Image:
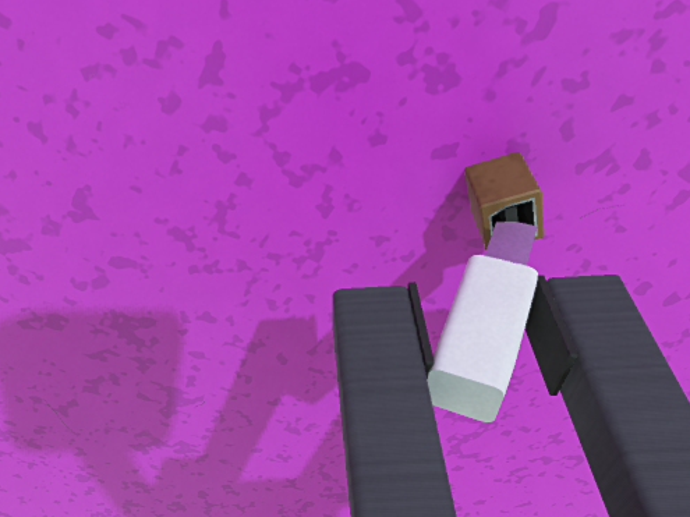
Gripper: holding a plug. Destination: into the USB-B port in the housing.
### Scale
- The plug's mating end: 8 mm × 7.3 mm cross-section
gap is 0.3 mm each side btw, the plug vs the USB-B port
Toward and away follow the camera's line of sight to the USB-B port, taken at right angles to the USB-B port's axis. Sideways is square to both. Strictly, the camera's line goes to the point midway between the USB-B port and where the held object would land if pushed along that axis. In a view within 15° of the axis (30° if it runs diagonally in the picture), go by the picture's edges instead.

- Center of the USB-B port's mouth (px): [513, 223]
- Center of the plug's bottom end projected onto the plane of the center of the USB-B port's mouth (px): [507, 225]
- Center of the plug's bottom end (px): [512, 236]
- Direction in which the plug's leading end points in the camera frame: [0.41, -0.73, 0.54]
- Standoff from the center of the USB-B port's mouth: 3.8 mm
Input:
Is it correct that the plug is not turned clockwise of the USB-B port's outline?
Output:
No
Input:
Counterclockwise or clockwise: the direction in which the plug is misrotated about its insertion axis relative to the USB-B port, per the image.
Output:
clockwise
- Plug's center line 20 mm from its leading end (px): [489, 311]
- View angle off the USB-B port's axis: 40°
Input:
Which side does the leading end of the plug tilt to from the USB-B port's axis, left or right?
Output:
Right
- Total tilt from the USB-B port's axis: 26°
